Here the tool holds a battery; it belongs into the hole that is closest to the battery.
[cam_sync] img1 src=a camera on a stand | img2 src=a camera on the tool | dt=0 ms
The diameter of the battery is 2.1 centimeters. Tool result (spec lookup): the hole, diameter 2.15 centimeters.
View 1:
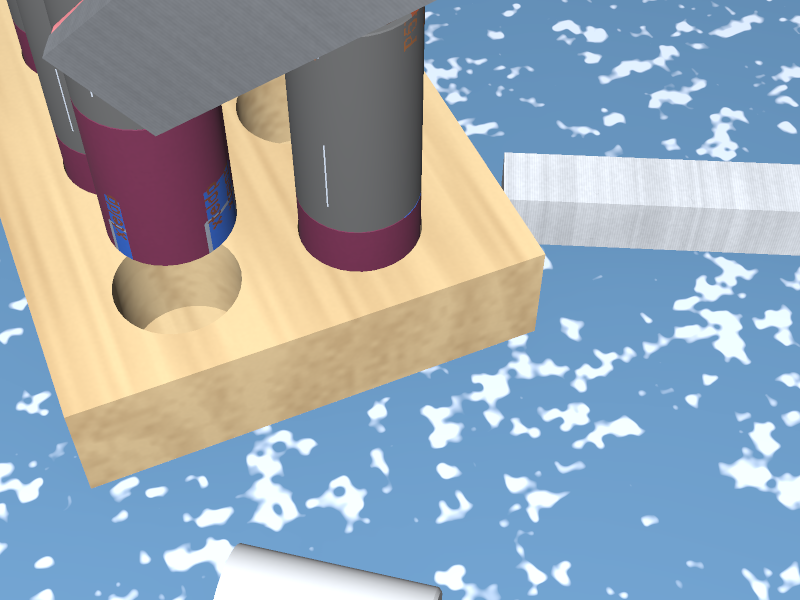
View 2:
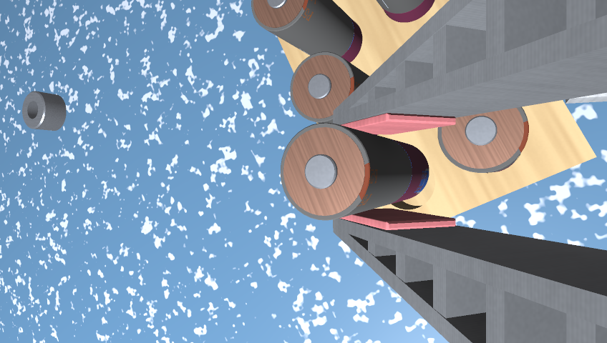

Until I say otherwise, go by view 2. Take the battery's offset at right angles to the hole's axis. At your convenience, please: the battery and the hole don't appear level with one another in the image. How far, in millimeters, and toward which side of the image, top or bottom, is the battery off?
Toward the top, 4 mm
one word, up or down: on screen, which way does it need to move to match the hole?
down
